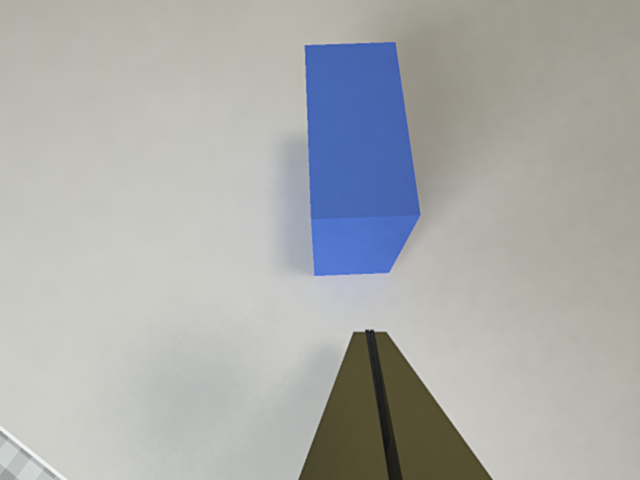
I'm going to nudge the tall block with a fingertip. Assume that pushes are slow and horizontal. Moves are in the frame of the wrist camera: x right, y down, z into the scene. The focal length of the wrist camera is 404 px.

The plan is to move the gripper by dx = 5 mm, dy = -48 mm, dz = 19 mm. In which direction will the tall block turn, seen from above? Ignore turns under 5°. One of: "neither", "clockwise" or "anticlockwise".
anticlockwise

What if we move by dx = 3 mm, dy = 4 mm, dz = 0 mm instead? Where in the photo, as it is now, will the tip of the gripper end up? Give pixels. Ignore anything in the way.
[378, 359]

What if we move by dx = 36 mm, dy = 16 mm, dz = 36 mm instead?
[445, 361]
